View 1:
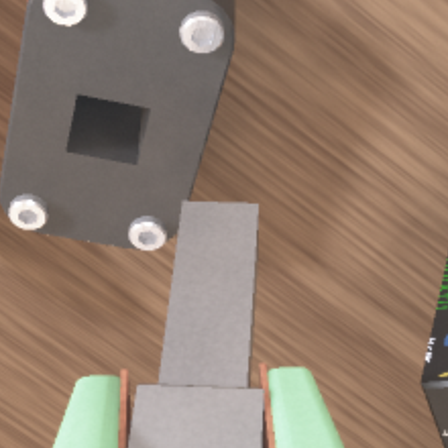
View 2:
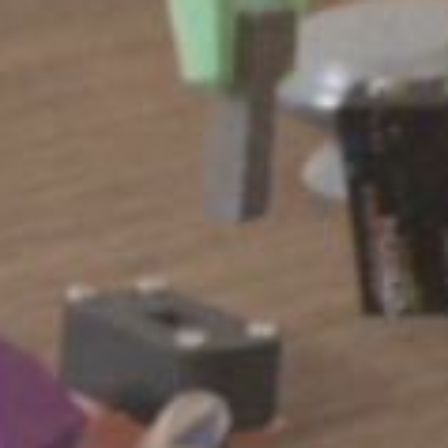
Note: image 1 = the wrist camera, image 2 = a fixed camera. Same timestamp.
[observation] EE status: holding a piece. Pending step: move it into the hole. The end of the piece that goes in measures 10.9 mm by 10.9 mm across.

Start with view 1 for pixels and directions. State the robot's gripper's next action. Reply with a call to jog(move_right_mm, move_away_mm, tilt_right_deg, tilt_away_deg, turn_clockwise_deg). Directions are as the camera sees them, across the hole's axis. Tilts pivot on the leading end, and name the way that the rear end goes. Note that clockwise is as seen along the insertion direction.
jog(-18.1, 0.3, 4, -2, 14)

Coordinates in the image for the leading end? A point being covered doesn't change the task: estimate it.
(221, 229)

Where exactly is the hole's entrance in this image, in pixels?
(107, 130)

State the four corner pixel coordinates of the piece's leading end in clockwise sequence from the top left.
(182, 200), (258, 203), (258, 257), (185, 254)

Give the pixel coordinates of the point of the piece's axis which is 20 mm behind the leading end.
(211, 333)

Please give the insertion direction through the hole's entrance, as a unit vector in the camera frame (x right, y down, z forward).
[-0.02, -0.67, 0.74]

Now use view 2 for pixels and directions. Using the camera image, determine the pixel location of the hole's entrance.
(174, 318)

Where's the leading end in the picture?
(234, 214)

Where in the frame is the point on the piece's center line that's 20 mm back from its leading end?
(241, 130)

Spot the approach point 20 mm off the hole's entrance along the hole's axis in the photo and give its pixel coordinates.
(181, 232)

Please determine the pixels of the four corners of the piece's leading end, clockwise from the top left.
(201, 213), (230, 204), (267, 215), (239, 224)

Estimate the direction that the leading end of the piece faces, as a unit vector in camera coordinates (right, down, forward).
[-0.10, 0.95, 0.29]

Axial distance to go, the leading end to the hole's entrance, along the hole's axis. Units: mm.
22.4 mm

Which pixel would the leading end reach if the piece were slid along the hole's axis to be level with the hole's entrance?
(226, 307)

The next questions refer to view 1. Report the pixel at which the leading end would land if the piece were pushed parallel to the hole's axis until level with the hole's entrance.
(221, 136)
